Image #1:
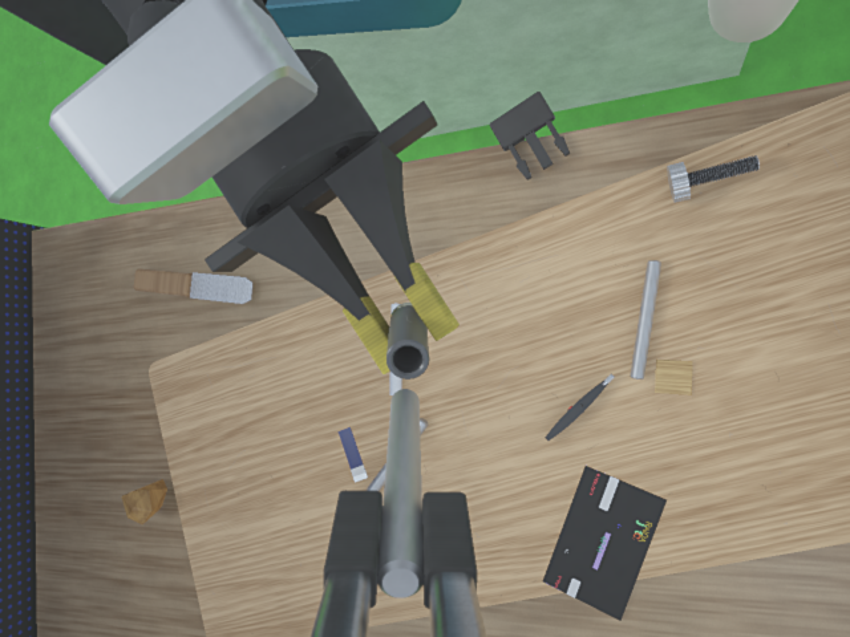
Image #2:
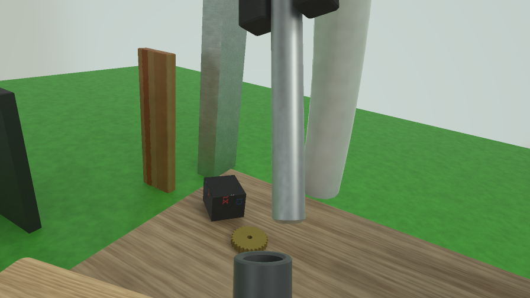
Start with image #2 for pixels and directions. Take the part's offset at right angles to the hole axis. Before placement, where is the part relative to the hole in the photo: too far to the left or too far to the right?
It's too far to the right.

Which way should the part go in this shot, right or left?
It should go left.

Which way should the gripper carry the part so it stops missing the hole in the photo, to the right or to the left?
It should carry it to the left.

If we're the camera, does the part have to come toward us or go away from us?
toward us

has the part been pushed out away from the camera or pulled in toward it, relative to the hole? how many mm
pushed out away from the camera, 8.5 mm

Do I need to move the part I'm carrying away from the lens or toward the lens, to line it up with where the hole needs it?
I need to move it toward the lens.
